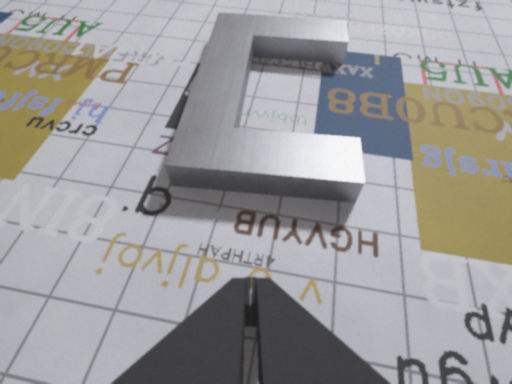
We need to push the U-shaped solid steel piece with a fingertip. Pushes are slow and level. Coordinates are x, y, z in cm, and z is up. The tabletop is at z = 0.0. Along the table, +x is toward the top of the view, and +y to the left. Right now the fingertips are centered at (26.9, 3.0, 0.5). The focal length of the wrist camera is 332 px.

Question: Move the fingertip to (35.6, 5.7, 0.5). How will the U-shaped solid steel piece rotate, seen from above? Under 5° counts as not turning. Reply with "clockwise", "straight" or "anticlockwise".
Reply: clockwise
